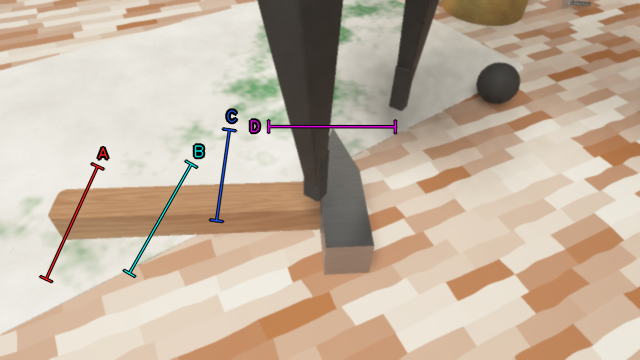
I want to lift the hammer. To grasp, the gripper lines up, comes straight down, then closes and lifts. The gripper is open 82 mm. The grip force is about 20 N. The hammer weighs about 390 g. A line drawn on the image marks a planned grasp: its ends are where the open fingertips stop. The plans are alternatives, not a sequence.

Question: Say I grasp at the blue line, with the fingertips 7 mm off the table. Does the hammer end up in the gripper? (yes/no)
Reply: no

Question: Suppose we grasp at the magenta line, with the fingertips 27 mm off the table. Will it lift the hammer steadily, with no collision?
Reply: No
